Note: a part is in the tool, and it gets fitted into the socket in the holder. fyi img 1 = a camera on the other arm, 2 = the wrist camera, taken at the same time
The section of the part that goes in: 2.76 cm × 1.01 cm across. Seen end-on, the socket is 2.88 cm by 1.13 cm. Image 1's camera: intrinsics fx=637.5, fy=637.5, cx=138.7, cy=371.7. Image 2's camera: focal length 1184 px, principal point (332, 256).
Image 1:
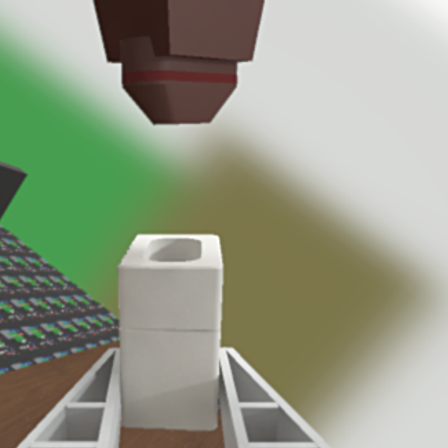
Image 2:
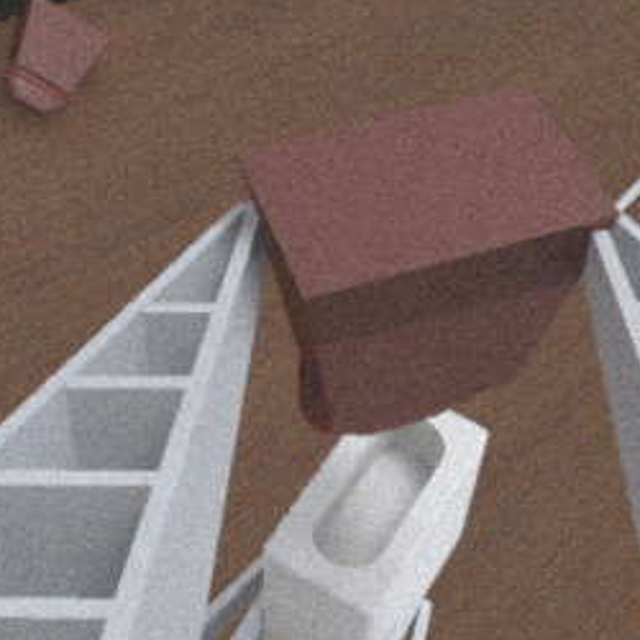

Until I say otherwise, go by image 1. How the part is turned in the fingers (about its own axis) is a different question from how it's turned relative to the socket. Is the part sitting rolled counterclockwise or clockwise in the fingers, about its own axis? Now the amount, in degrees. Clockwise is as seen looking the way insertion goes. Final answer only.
counterclockwise, 23°
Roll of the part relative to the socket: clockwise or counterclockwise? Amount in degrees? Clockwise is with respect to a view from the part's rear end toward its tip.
clockwise, 38°
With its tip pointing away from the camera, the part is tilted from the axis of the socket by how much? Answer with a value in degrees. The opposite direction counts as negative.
0
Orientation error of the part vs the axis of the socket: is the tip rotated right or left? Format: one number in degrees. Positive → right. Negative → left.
1
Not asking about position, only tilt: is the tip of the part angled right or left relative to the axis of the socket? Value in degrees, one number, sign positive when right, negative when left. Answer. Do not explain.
1
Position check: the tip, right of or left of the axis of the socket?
right
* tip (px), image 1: (182, 124)
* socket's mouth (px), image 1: (173, 248)
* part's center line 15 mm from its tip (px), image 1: (181, 35)
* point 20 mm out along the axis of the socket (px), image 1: (175, 145)
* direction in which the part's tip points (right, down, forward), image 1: [0.03, 0.93, 0.35]
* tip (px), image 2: (397, 410)
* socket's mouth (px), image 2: (380, 487)
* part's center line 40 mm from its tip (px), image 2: (422, 201)
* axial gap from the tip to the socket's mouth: 24 mm
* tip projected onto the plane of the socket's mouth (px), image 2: (383, 499)
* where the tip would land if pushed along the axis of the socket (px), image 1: (180, 249)
